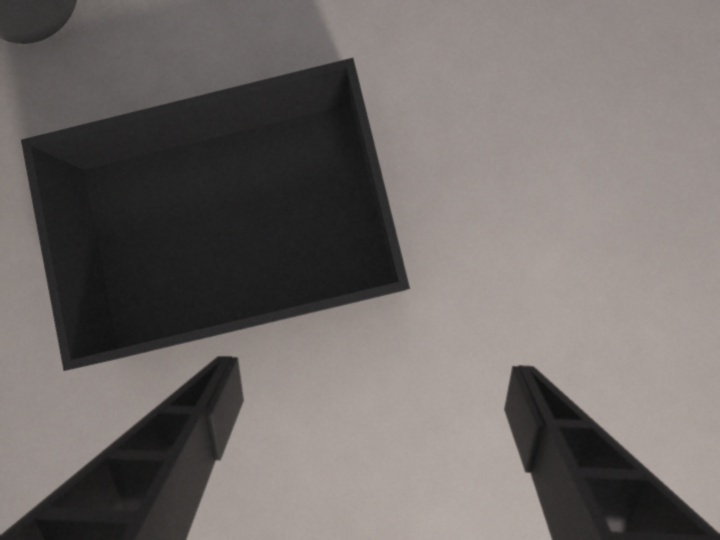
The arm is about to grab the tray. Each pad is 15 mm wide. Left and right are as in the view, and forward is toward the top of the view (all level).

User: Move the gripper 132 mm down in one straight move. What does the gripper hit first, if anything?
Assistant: The table

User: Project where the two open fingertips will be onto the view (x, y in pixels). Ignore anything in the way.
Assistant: (310, 339) and (438, 343)

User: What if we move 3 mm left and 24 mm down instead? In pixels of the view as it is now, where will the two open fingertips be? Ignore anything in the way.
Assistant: (255, 366) and (477, 373)

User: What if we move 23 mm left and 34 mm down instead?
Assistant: (203, 362) and (410, 368)

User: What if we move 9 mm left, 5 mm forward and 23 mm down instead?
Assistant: (234, 350) and (456, 357)
